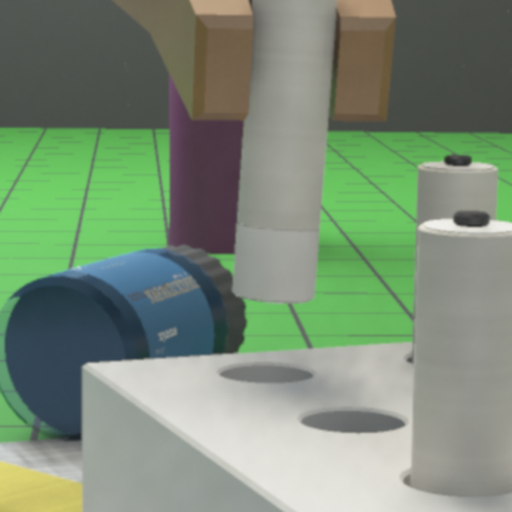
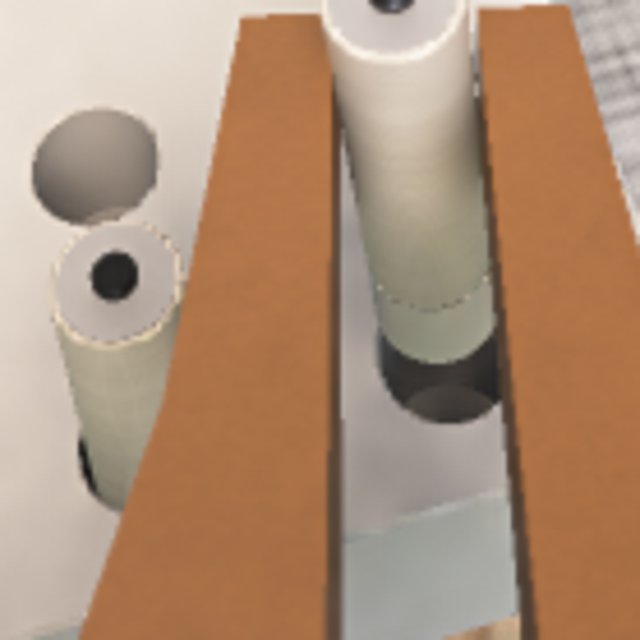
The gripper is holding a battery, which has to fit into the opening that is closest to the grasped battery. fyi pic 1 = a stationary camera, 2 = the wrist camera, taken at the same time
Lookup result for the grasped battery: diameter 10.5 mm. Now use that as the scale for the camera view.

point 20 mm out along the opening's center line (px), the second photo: (444, 229)
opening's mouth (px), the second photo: (447, 351)
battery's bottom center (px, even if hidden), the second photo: (437, 303)
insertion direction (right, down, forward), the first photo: [-0.02, 0.99, 0.17]
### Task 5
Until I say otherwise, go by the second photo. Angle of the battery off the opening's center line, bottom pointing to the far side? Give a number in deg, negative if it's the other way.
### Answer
0.7
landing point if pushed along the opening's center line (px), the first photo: (271, 371)
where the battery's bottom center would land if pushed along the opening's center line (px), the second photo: (439, 359)
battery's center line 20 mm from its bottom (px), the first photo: (284, 139)
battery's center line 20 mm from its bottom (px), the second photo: (418, 175)
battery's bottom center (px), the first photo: (273, 297)
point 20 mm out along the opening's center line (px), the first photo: (269, 216)
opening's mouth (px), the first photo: (266, 372)
